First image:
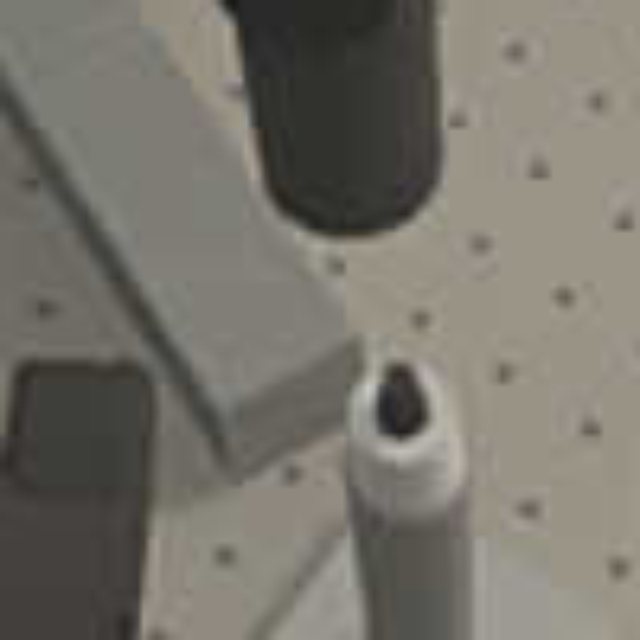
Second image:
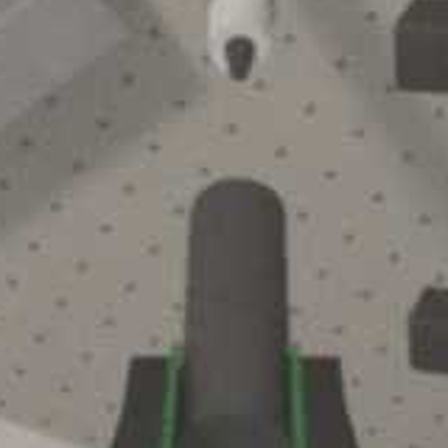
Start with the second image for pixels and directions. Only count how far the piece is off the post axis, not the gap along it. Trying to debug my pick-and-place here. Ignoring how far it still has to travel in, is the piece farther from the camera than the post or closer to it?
Farther
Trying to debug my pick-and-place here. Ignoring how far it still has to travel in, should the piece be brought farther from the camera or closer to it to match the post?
Closer
